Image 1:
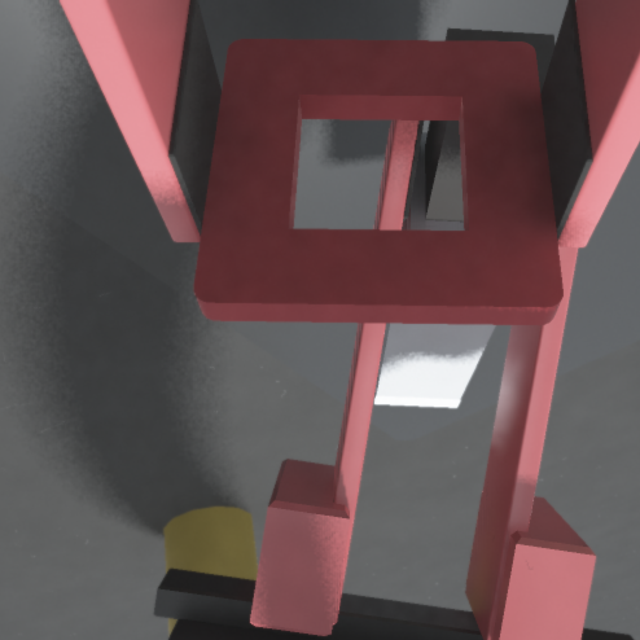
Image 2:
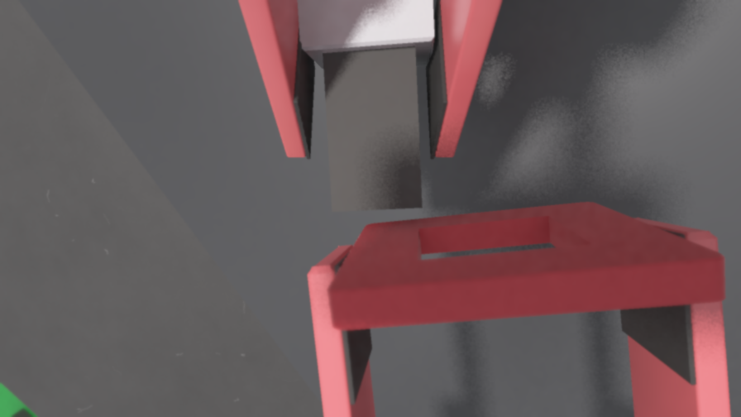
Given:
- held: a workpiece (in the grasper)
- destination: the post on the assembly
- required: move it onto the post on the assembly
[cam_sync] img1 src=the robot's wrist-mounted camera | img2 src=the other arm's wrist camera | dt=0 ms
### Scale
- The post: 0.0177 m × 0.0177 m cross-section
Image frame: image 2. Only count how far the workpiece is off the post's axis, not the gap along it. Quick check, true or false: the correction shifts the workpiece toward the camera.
False
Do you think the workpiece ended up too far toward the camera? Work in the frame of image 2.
Yes
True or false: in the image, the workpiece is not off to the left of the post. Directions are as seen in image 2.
True
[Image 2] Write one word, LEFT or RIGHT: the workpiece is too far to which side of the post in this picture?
RIGHT
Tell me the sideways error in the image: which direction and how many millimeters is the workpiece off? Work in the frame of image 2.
Right, 19.9 mm
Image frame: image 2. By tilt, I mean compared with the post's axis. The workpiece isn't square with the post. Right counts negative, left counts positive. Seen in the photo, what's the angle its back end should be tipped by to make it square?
3°
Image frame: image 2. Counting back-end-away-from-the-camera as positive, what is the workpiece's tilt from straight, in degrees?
3 degrees
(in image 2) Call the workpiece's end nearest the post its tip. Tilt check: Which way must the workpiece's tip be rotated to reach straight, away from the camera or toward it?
The tip must be rotated 3° away from the camera.
